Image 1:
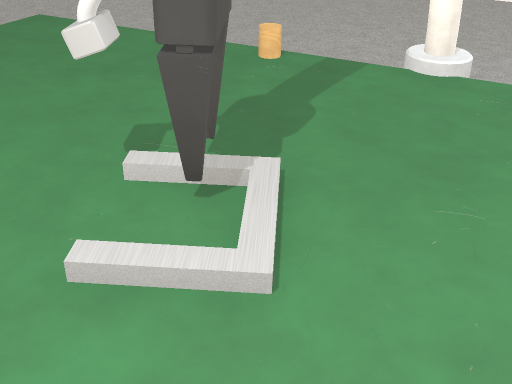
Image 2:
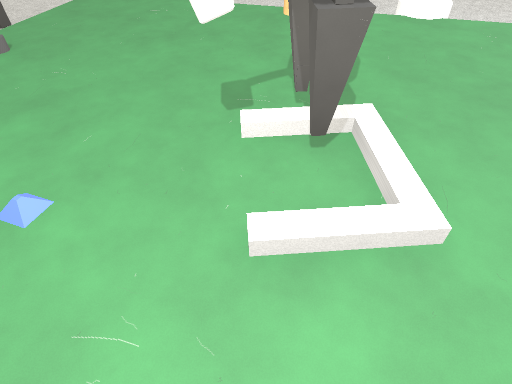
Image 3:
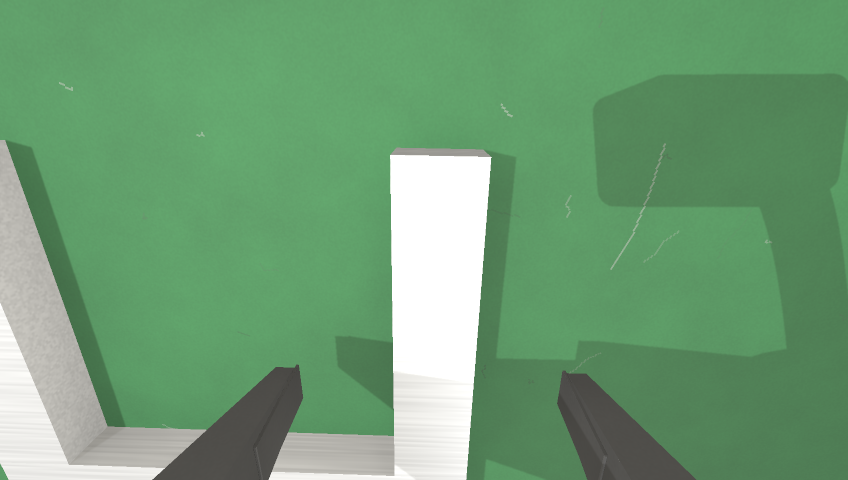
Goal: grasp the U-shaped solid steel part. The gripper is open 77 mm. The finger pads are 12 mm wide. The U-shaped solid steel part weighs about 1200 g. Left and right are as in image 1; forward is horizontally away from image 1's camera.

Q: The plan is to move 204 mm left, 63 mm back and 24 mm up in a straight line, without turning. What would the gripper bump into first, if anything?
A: Nothing
